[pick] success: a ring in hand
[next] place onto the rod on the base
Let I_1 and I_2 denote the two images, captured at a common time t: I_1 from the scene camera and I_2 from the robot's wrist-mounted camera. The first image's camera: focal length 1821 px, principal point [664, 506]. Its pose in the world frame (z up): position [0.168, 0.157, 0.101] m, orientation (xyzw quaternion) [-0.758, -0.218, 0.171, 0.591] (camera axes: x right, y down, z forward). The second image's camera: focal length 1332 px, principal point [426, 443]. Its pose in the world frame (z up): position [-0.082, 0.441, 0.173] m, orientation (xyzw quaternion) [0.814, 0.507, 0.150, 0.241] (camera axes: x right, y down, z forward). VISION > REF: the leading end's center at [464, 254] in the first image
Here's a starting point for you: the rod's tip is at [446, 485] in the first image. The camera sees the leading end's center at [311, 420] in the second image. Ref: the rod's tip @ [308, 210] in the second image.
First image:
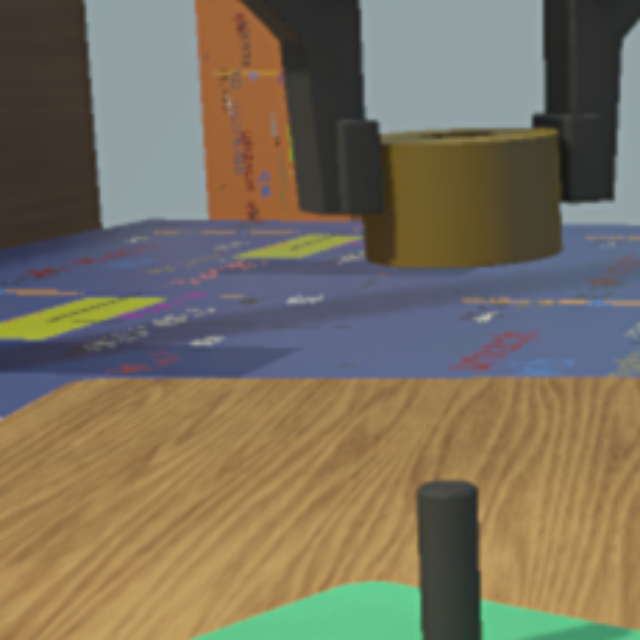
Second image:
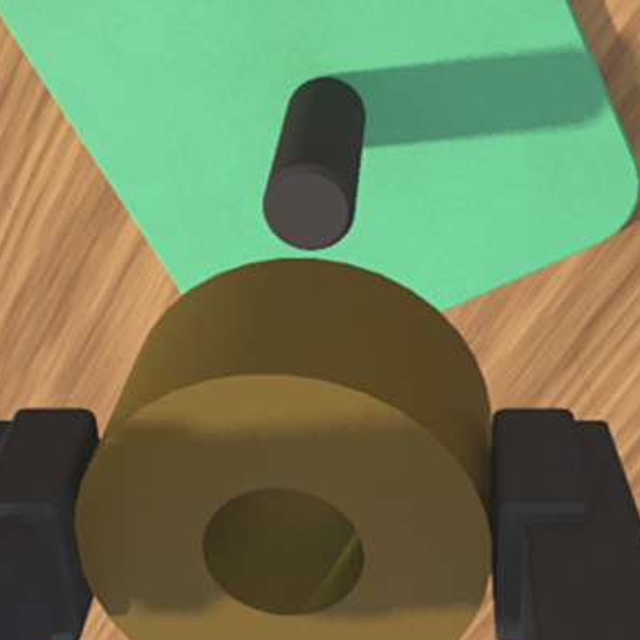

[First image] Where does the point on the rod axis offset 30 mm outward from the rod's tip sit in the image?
[441, 316]
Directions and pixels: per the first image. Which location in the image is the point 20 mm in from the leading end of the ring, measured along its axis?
[457, 135]
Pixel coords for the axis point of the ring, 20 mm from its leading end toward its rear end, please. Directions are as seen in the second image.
[283, 553]
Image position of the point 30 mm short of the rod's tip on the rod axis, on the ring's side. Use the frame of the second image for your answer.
[285, 331]
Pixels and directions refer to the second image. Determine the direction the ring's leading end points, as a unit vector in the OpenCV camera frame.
[0.04, -0.55, 0.83]
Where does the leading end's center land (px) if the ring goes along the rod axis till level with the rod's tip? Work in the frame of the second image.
[336, 238]
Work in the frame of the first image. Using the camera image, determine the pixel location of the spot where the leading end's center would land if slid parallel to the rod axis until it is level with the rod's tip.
[471, 487]
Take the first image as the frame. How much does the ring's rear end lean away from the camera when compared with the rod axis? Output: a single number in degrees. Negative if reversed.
-2
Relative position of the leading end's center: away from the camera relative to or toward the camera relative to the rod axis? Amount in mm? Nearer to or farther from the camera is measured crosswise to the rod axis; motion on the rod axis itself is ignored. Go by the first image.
Toward, 1.8 mm
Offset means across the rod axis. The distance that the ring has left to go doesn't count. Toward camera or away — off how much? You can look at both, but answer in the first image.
1.8 mm toward the camera.
